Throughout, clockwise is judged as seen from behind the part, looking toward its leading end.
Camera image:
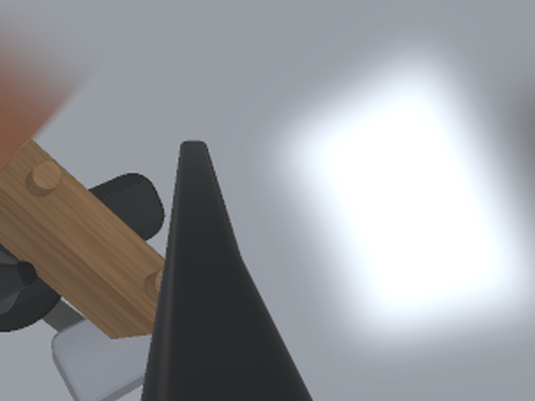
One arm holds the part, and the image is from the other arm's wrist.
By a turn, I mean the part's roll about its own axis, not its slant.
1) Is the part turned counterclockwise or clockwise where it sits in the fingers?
Clockwise
